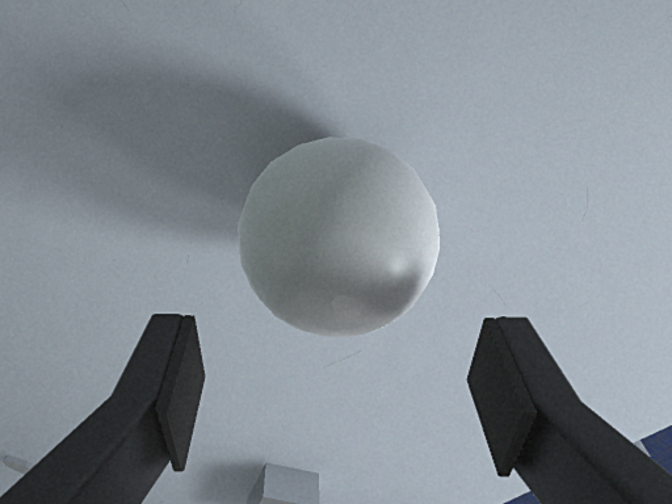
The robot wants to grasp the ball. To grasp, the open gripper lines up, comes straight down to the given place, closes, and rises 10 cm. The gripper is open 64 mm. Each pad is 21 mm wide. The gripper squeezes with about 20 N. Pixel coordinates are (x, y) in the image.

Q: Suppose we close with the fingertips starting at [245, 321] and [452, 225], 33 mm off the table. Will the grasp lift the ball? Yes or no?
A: Yes
